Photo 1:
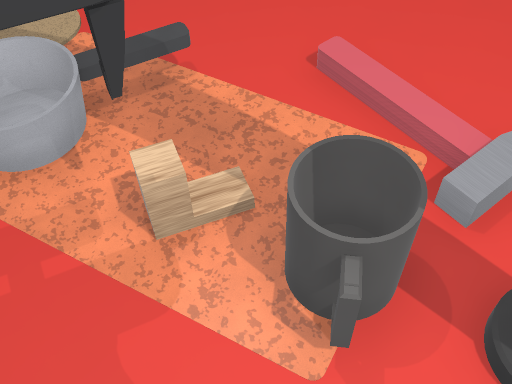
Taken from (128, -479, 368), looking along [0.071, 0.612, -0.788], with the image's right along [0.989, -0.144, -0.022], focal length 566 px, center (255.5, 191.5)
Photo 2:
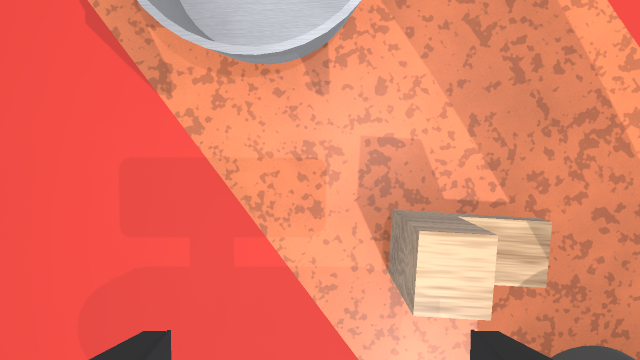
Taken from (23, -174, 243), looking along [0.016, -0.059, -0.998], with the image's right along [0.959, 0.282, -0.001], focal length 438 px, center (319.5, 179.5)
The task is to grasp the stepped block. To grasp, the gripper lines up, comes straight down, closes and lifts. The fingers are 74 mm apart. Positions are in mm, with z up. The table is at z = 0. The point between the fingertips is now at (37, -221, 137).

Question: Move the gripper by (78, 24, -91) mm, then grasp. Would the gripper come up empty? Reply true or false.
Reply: true

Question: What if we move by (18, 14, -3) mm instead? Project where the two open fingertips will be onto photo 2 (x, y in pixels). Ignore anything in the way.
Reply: (256, 316) and (549, 316)

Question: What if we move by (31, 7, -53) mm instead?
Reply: (306, 291) and (506, 290)

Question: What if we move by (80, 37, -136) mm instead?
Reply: (410, 219) and (543, 218)
